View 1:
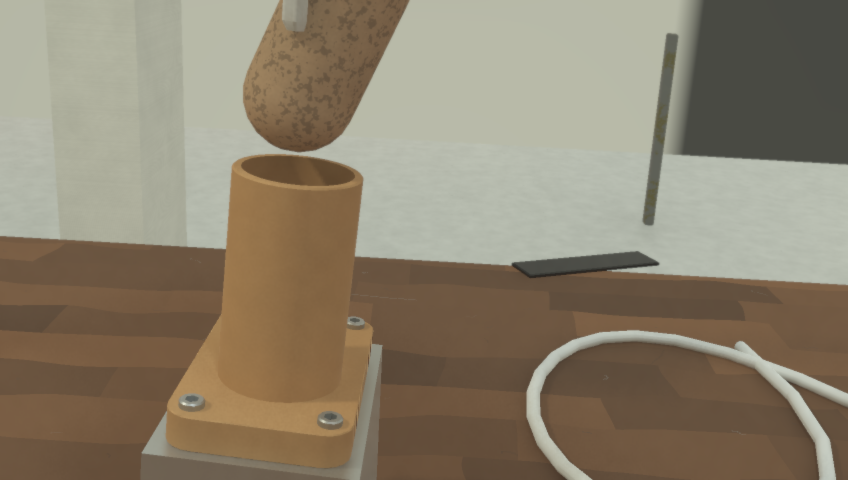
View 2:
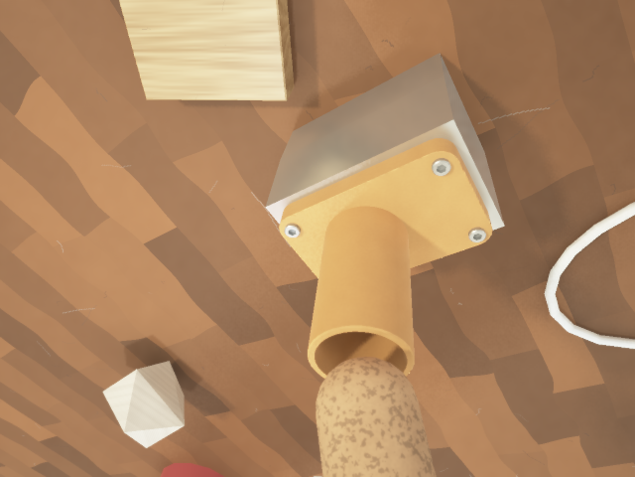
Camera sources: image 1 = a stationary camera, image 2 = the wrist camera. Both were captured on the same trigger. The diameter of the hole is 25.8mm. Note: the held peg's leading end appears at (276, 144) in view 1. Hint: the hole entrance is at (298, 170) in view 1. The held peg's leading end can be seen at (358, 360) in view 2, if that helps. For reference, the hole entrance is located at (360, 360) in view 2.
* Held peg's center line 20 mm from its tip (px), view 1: (314, 65)
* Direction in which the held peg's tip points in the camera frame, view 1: [-0.45, 0.86, 0.23]
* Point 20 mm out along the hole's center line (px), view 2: (356, 429)
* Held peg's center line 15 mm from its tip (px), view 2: (368, 419)
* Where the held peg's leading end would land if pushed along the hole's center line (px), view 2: (358, 346)
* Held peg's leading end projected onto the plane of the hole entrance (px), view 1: (275, 163)
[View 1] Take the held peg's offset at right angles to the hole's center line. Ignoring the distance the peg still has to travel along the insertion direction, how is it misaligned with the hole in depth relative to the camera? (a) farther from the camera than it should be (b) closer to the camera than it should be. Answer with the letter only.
a
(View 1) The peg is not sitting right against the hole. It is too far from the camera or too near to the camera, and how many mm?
Too far from the camera, by 3.6 mm.
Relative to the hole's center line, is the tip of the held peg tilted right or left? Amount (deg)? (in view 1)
19.8° left
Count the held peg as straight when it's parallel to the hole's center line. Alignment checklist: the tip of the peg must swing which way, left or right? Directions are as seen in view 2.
right
